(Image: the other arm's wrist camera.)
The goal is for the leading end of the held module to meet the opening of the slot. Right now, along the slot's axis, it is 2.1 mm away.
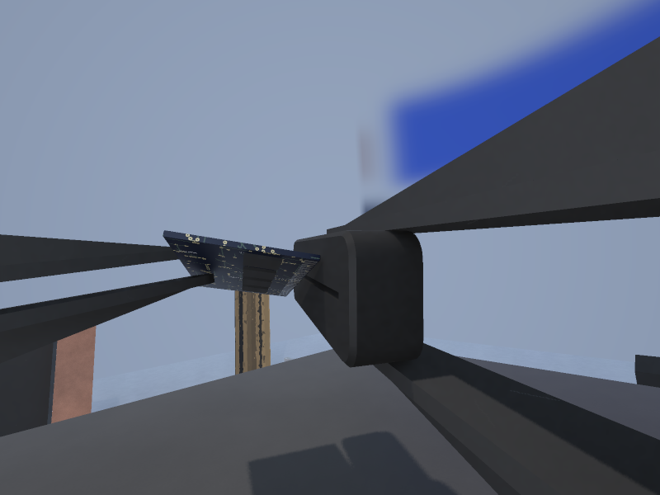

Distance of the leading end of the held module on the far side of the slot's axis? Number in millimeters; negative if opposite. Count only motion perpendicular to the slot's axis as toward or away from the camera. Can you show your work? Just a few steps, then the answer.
Leading end at (298, 281), slot at (311, 280)
Gap along the axis ≈ 2.1 mm
Pushed straight in, it lands at (304, 281)
Its miss has a component of 6.8 px further from the camera
Scale that way ≈ 0.5 px/mm
Offset = 6.8 / 0.5 = 13.6 mm
=> +13.6

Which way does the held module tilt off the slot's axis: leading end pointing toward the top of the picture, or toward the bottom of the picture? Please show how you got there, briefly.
Leading end at (298, 281)
30 mm back along its center line: (215, 270)
If it were straight, that would be at (213, 284)
The difference has a component of 14.4 px toward the top of the picture
At about 2.87 px/mm, that's 14.4 / 2.87 = 5.0 mm
Its tail end leans asin(5.0 / 30) = 10° that way, so its leading end points toward the bottom of the picture
=> Down

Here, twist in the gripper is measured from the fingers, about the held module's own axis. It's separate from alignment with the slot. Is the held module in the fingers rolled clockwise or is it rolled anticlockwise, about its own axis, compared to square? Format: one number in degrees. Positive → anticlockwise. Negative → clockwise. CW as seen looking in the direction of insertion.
+19

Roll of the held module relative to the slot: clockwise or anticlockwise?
Anticlockwise
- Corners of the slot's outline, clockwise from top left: (297, 270), (337, 292), (337, 300), (297, 274)
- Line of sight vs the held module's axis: 81°
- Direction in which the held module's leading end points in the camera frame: [0.95, 0.16, 0.25]
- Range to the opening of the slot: 9.4 cm
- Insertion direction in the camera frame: [0.97, -0.01, 0.26]
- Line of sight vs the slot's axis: 79°
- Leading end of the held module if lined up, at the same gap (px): (305, 281)
